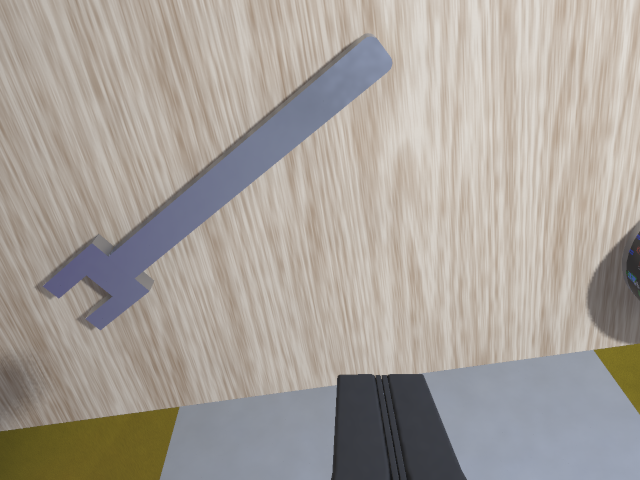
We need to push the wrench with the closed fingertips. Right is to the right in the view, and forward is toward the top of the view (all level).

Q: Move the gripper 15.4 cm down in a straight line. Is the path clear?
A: Yes.
